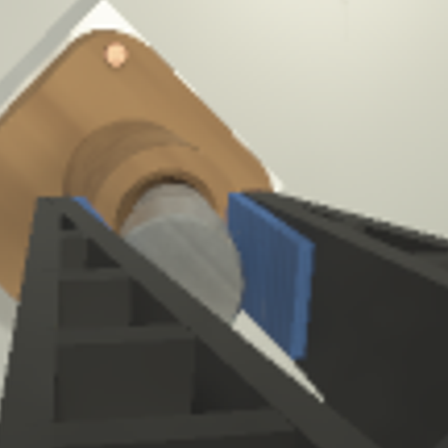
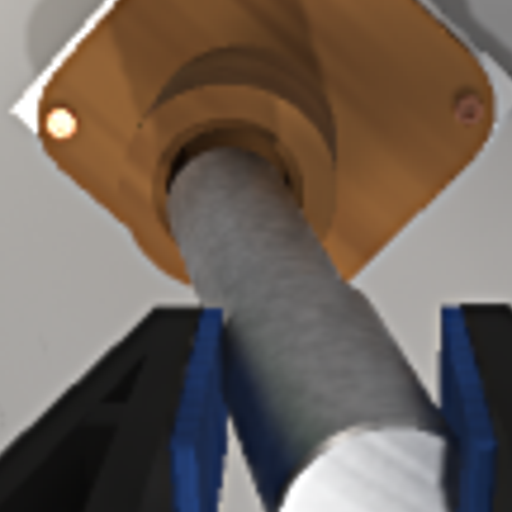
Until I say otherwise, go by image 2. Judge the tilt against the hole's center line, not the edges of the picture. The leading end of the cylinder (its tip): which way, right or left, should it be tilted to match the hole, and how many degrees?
Right, 17.2°
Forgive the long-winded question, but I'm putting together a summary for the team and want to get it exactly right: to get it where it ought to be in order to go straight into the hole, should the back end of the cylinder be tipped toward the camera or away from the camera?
Toward
